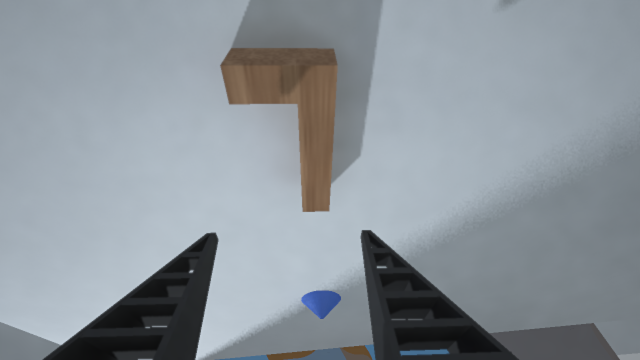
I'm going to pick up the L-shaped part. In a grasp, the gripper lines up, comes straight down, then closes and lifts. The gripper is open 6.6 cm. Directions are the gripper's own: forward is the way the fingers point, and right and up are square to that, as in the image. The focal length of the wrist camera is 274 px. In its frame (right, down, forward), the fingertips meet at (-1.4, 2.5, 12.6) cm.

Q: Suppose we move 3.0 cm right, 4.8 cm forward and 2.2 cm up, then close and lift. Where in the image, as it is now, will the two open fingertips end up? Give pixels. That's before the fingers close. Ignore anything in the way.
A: (285, 136) and (408, 135)

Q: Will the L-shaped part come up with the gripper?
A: Yes

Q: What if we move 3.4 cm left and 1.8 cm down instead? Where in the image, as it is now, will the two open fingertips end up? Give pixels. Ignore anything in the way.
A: (157, 258) and (290, 256)

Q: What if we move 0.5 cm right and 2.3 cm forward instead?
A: (237, 198) and (363, 196)

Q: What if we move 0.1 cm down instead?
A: (218, 238) and (360, 235)

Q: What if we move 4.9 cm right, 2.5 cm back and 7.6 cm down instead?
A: (323, 347) and (435, 344)
